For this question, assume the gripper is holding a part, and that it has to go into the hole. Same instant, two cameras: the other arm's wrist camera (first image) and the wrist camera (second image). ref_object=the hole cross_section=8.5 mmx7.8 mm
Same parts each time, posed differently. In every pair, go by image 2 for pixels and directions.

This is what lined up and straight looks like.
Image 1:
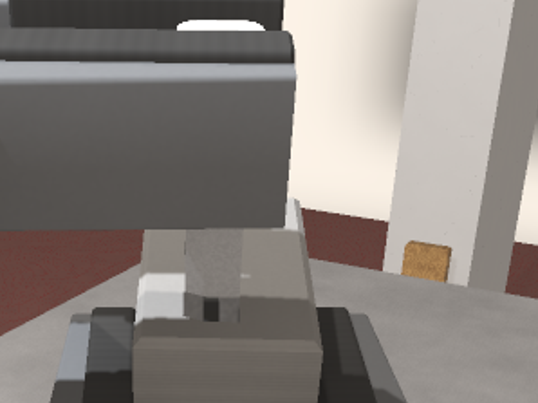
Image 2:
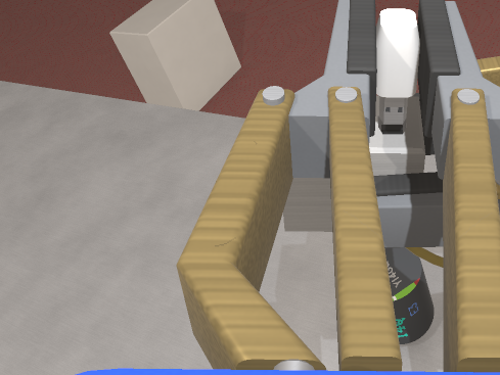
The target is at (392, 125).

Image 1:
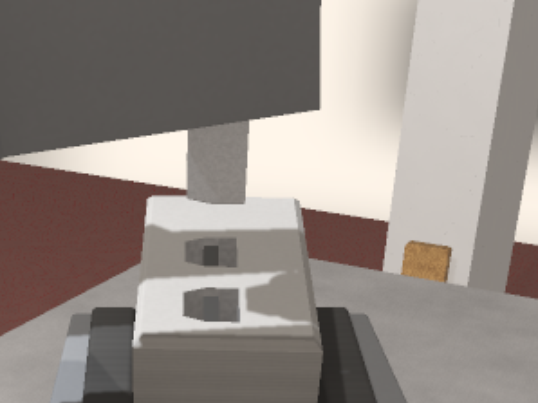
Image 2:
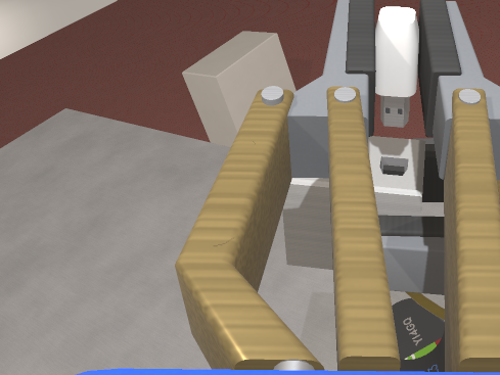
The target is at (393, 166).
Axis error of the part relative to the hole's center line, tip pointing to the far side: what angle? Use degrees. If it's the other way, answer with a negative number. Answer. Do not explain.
0
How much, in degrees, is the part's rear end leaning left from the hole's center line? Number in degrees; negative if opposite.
0
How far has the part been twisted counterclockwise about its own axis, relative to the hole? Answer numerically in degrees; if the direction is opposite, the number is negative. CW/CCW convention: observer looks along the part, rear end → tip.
0
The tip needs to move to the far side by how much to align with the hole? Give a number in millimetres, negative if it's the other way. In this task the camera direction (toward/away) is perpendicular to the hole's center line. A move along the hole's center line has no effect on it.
0.0
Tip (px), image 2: (394, 119)

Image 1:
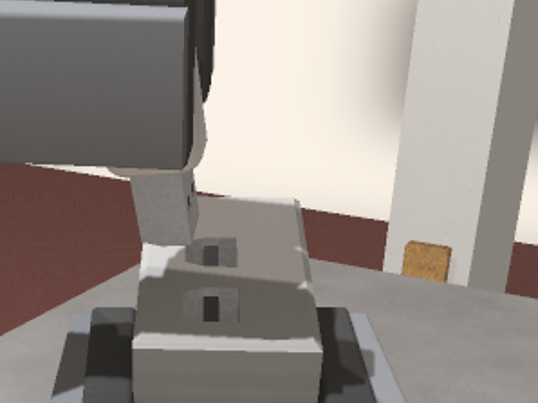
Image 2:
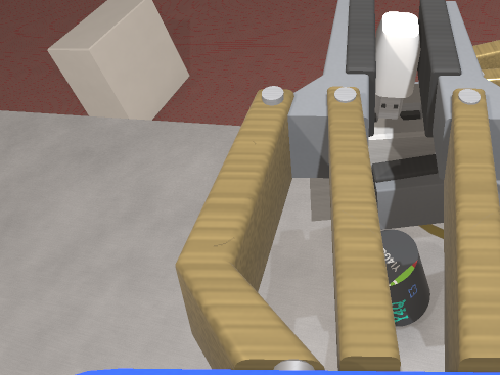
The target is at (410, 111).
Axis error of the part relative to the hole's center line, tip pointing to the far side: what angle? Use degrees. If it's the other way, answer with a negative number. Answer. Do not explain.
8
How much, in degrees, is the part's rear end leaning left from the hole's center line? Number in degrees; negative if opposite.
-4
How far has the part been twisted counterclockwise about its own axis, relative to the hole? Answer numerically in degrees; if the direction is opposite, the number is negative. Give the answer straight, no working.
-8
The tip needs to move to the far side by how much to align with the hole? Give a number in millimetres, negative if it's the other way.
7.6
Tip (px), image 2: (387, 109)

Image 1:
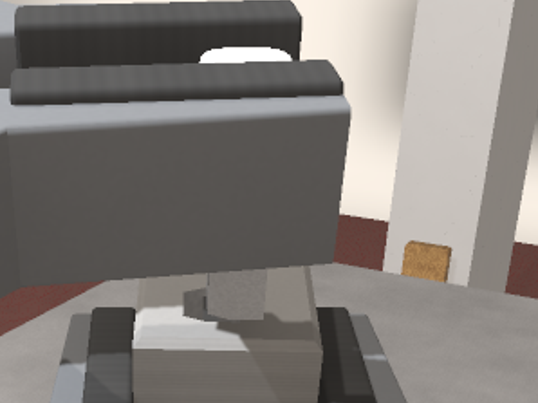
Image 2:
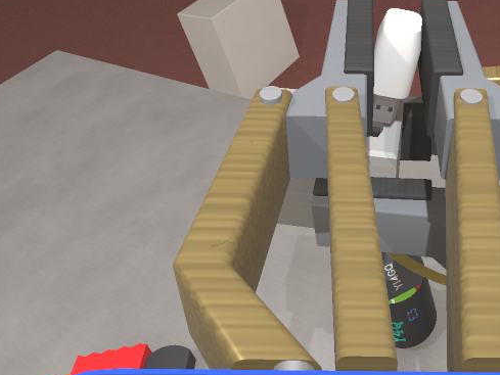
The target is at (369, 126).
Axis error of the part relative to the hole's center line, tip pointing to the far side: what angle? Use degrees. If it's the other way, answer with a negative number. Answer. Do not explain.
1
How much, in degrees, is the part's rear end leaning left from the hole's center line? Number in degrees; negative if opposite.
-8
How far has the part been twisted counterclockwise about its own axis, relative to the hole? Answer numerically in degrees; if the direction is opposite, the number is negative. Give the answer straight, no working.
2
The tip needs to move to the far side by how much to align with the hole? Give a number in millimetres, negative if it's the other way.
-2.6
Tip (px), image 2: (381, 114)

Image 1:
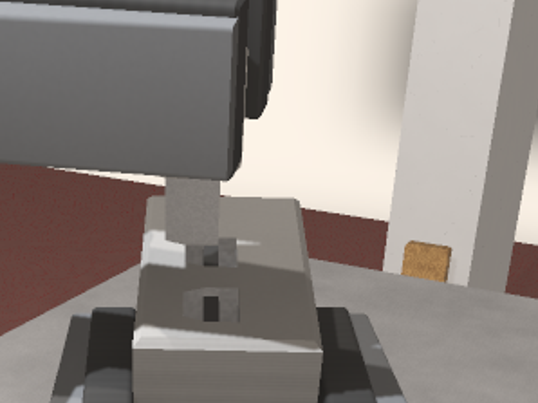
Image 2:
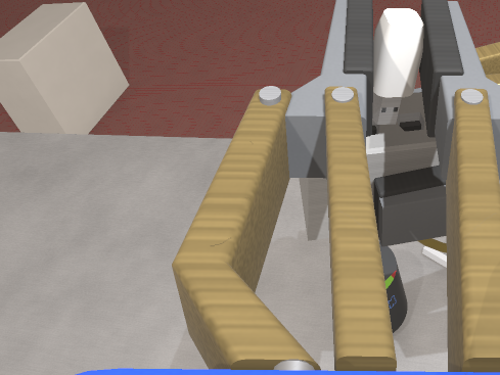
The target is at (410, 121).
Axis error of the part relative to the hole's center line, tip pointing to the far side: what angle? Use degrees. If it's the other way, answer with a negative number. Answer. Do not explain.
-2
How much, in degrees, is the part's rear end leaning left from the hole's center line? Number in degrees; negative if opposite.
-5
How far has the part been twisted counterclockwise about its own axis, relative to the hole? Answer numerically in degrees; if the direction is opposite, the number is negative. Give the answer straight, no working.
2
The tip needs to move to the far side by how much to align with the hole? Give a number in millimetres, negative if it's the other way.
6.1
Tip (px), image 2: (383, 116)

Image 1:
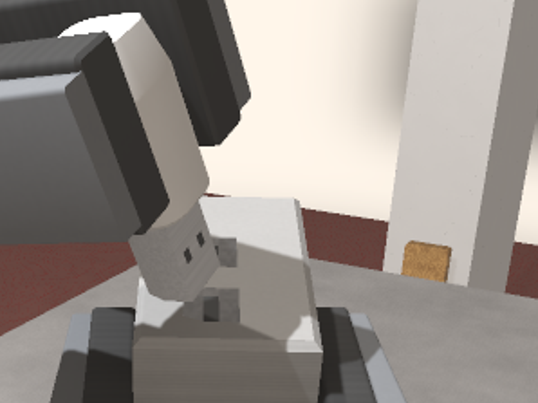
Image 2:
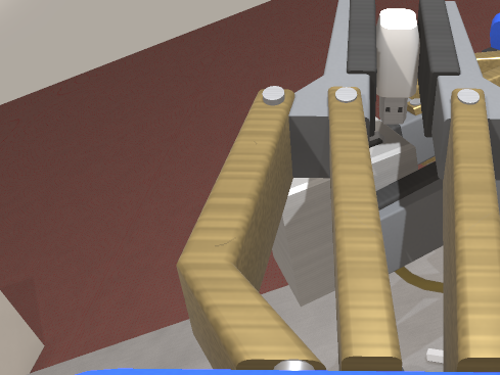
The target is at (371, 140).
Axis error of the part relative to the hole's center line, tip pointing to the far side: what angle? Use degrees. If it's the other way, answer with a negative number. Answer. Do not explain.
16
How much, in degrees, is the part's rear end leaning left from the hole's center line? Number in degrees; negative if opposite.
-8
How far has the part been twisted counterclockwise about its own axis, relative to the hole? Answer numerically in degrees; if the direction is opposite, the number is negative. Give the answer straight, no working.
-27
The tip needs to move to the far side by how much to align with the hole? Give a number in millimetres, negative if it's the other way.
0.9
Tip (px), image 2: (392, 116)
